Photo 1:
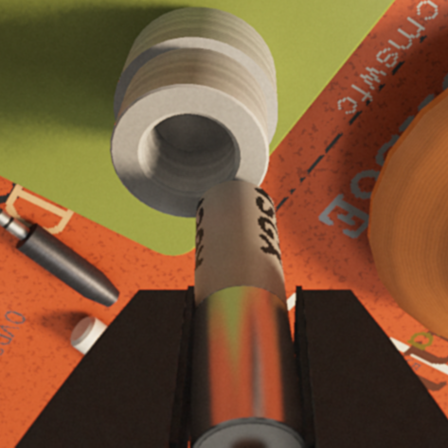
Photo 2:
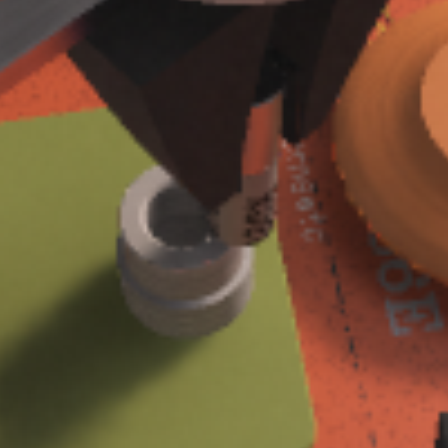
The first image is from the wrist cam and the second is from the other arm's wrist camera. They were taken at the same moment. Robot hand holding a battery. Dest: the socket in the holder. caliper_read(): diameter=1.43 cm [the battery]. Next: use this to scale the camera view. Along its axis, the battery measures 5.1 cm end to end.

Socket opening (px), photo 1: (189, 156)
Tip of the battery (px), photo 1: (235, 211)
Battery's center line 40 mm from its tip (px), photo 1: (245, 390)
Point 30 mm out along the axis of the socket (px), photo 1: (171, 272)
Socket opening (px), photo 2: (181, 213)
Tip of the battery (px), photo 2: (241, 220)
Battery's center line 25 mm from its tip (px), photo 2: (243, 154)
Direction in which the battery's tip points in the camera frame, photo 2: [-0.01, 0.56, 0.83]
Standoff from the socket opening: 1.5 mm
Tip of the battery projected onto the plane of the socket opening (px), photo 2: (241, 223)
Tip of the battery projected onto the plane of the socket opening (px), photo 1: (235, 206)
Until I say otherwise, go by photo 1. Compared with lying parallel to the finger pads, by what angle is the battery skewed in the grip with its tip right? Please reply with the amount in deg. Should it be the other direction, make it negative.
-3.3
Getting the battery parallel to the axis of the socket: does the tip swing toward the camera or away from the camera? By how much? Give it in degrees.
Toward, 1.2°
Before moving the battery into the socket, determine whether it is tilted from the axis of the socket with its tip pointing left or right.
Left
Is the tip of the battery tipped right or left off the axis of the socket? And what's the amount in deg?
Left, 3.2°
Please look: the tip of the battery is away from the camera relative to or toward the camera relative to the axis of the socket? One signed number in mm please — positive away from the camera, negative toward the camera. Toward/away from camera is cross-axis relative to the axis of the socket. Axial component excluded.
10.1
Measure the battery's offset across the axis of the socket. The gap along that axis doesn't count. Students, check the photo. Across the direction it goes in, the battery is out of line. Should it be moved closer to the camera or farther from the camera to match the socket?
Closer
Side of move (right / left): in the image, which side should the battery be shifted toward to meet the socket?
Left
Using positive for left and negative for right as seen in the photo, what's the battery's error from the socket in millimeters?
-9.1 mm
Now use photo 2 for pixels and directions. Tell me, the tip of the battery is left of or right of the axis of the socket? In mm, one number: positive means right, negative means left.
13.1
